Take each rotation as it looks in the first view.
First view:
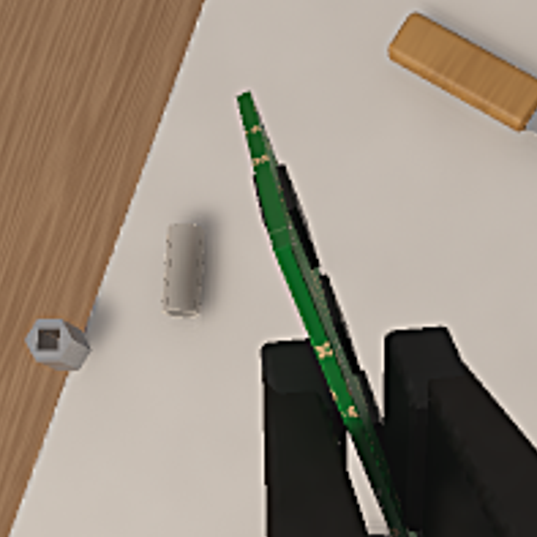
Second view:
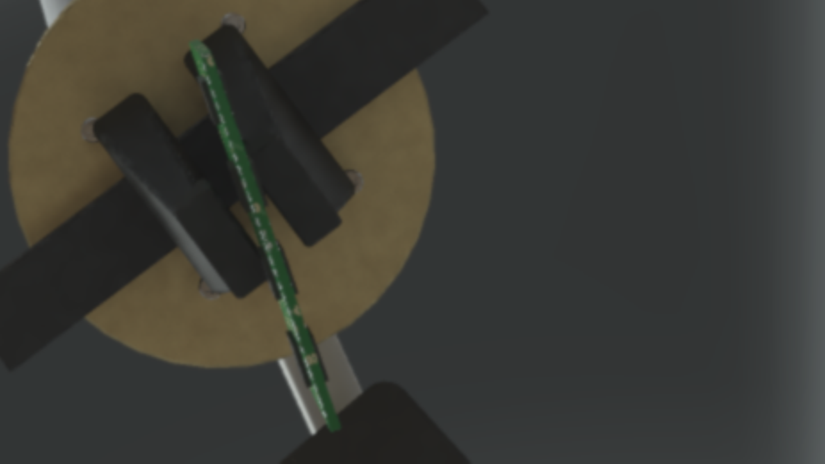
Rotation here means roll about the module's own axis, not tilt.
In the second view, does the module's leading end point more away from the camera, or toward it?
Toward
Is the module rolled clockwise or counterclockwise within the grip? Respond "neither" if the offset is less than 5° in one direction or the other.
Counterclockwise
